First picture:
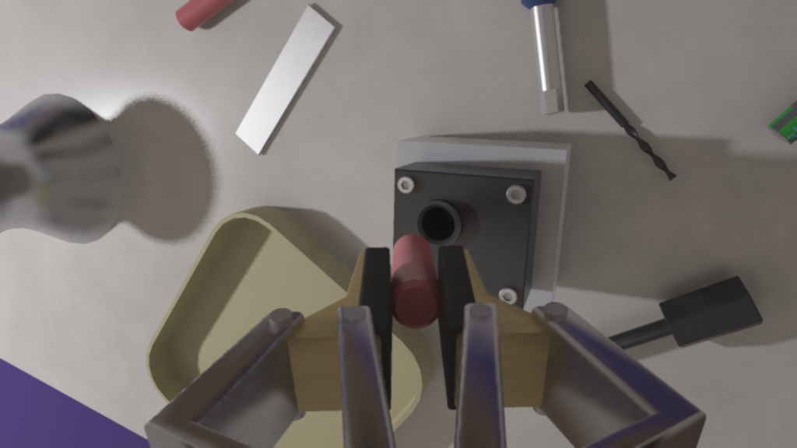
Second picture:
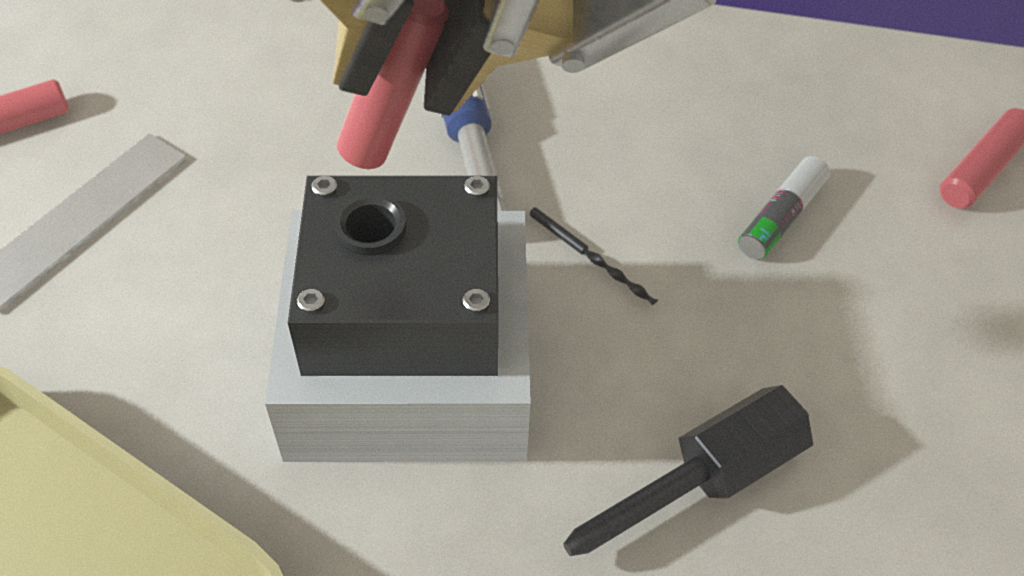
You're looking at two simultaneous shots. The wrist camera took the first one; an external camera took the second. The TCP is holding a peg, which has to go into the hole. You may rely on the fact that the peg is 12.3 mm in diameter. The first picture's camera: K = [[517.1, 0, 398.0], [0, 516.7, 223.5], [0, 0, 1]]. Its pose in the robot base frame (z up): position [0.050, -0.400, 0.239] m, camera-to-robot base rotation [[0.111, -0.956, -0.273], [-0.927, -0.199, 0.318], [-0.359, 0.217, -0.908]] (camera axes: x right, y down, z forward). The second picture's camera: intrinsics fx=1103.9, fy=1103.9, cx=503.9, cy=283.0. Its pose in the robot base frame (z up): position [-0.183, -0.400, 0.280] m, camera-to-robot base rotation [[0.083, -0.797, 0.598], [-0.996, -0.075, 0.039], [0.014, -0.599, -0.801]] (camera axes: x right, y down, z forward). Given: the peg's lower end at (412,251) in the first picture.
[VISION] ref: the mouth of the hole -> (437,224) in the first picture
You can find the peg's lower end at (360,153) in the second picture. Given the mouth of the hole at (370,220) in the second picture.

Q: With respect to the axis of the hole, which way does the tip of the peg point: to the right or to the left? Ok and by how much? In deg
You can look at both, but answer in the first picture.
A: 21° left
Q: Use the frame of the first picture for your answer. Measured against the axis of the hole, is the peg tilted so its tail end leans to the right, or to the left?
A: Right
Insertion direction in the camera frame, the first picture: [0.36, -0.22, 0.91]
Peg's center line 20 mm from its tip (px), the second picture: (384,93)
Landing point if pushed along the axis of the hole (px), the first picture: (437,231)
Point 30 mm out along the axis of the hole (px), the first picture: (409,245)
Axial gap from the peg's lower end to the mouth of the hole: 27.8 mm
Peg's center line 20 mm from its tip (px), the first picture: (413,270)
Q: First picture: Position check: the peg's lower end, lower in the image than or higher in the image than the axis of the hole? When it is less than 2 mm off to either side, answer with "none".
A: Lower
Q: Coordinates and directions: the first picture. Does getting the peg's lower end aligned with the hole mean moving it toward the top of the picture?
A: Yes
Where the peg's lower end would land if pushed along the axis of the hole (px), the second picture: (370,228)
